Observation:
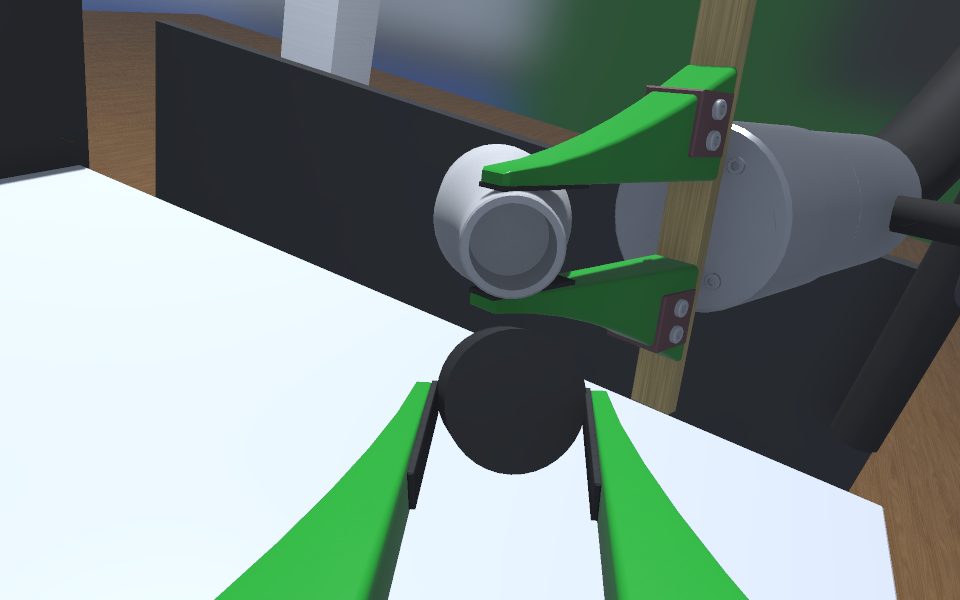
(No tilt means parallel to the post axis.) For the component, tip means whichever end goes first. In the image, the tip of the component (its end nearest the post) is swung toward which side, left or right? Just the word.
left

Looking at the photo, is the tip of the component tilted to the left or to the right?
To the left.

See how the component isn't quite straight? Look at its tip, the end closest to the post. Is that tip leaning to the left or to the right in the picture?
Left

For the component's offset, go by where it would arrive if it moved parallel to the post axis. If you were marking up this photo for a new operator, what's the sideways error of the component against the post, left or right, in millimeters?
Left, 8.5 mm

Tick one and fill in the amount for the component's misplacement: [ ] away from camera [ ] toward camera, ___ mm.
Away from camera, 28.6 mm

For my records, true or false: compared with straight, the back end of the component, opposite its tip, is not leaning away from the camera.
True

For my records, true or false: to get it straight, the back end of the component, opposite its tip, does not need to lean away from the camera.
False
